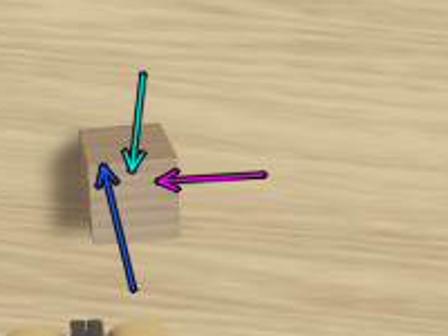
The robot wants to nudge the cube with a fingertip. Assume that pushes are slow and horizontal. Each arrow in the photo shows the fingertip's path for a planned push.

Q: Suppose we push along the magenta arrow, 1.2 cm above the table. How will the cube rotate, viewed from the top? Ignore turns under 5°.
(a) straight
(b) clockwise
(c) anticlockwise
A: a
